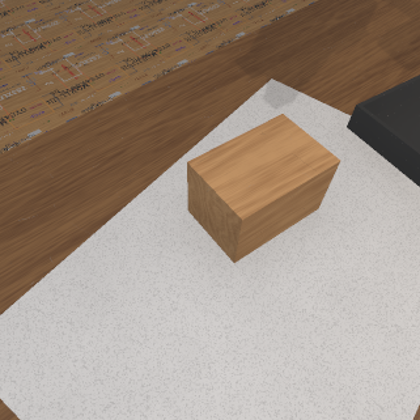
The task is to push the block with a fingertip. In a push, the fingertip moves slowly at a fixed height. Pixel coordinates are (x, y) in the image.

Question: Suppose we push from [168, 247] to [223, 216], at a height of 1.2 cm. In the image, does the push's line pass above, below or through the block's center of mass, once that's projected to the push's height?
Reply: Through it

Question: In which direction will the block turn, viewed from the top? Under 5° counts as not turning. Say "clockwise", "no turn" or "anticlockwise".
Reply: no turn
